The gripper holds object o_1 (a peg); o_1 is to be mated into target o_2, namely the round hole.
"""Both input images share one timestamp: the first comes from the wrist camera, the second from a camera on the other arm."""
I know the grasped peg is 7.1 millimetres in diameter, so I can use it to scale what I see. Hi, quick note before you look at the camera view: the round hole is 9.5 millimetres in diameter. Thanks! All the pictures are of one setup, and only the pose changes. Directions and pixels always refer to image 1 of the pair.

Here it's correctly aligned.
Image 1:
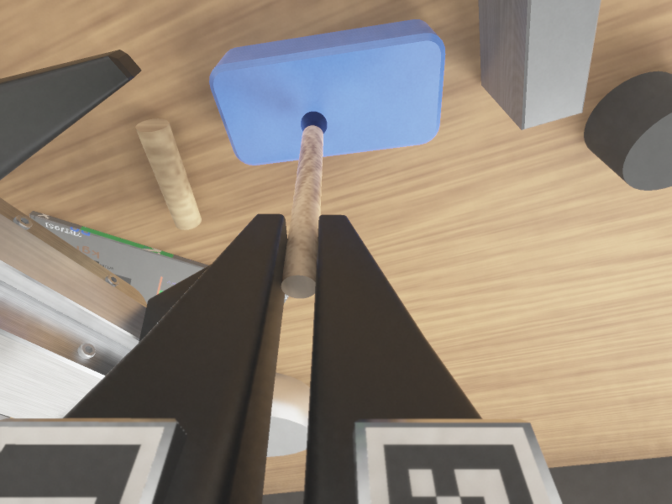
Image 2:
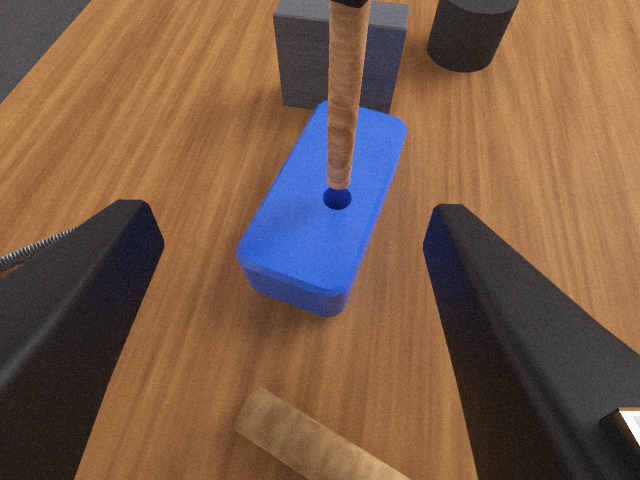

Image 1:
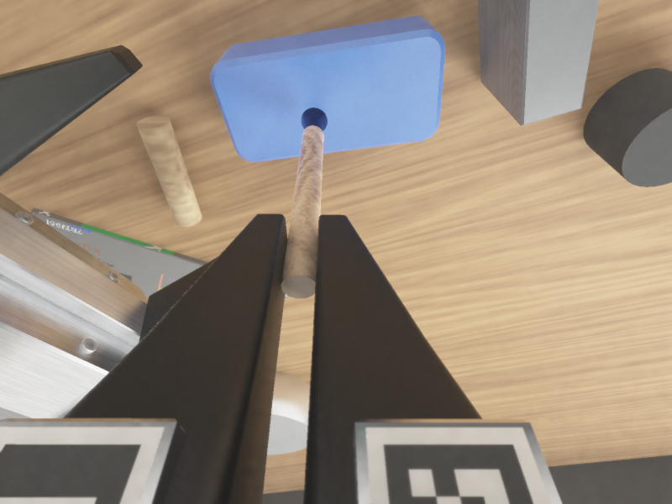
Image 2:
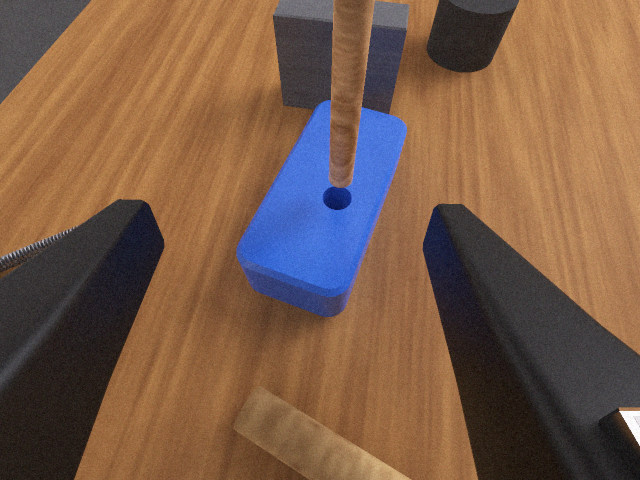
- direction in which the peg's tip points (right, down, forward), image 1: [-0.01, -0.70, 0.71]

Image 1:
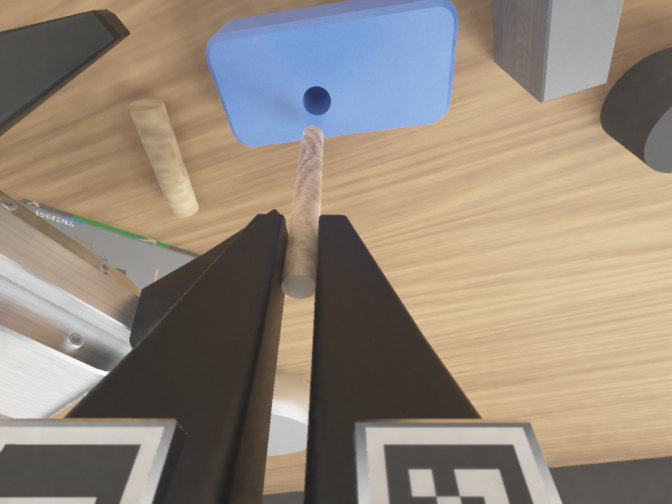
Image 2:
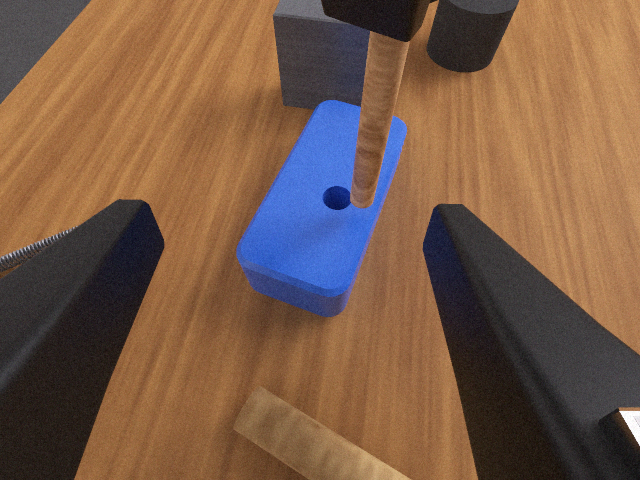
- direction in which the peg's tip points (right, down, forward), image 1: [-0.01, -0.70, 0.71]

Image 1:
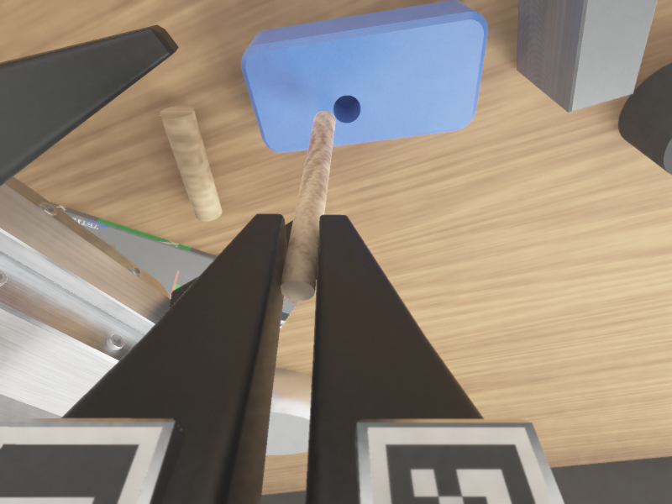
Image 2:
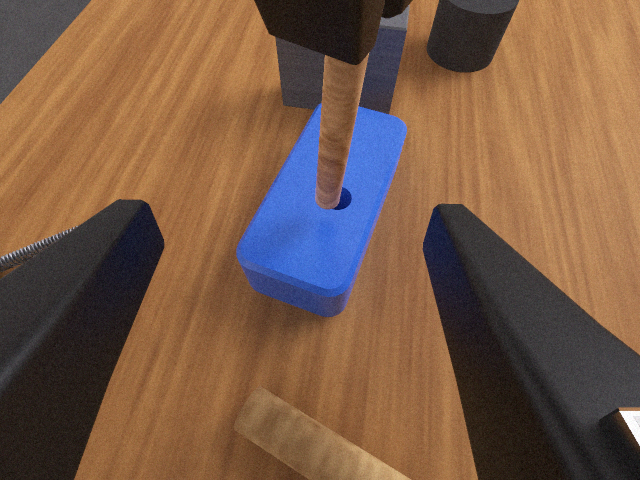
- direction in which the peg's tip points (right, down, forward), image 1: [0.06, -0.76, 0.64]

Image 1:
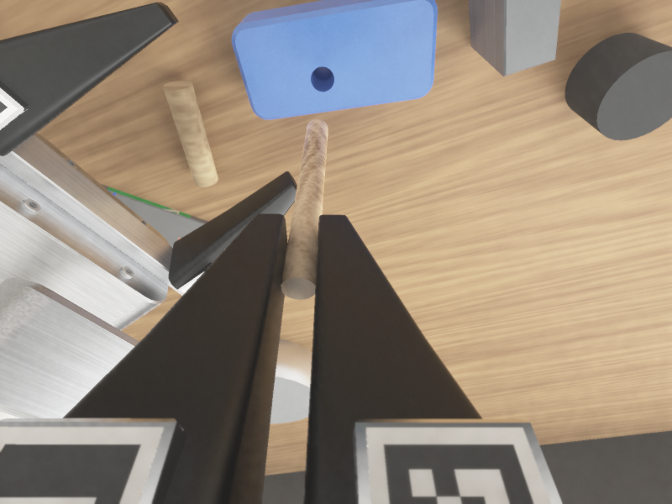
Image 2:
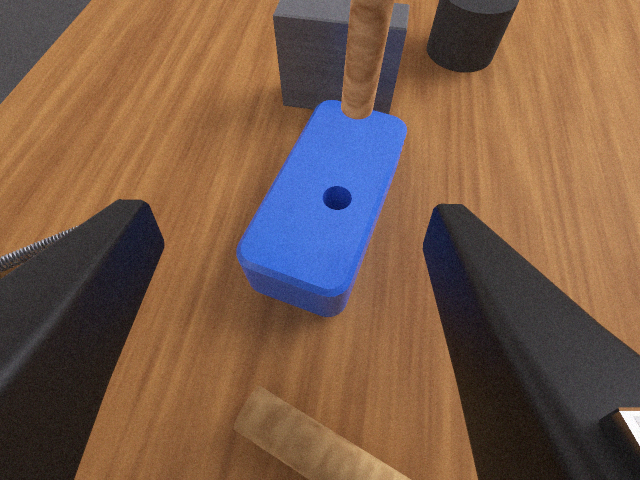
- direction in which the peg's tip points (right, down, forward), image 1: [0.02, -0.73, 0.68]

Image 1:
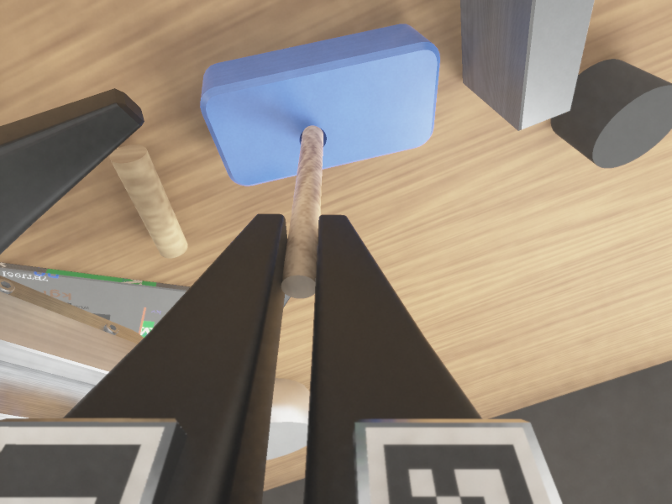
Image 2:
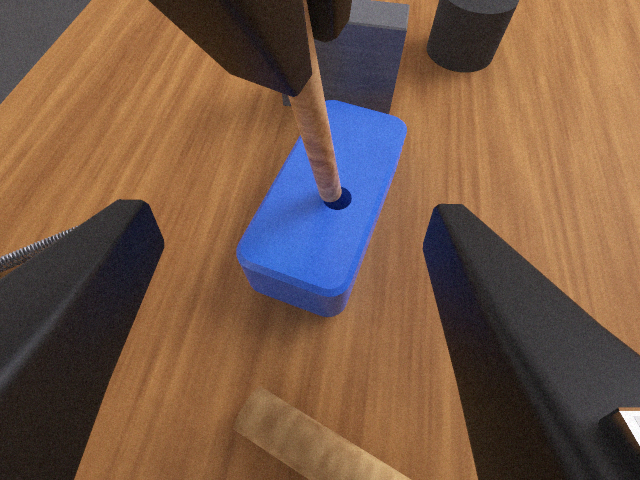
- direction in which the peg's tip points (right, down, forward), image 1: [-0.01, -0.70, 0.71]
